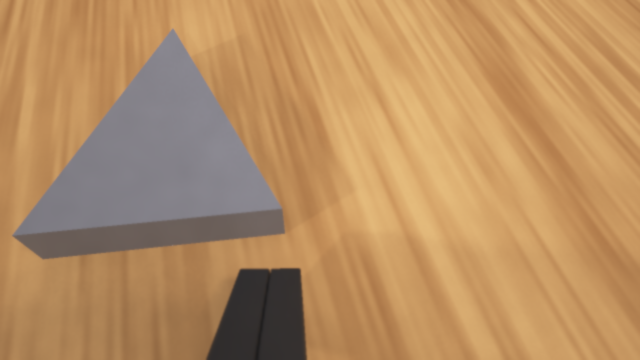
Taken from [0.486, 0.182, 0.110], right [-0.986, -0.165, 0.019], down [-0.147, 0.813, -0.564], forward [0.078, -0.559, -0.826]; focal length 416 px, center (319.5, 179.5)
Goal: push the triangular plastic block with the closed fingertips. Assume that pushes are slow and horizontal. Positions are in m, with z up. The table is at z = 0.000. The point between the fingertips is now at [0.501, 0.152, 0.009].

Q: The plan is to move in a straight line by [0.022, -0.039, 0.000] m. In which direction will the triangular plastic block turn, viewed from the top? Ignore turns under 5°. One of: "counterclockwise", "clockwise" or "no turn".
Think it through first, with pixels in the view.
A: The push goes from [271, 303] to [229, 162].
In the view, it goes mostly up.
The center of mass is at [167, 156]. Projected to the push's height, it's at [165, 152].
The push's line passes right of the center of mass.
Pushing up, right of the center of mass, turns it counterclockwise.
Answer: counterclockwise

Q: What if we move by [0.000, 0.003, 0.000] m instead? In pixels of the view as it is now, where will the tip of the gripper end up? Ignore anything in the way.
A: [269, 313]
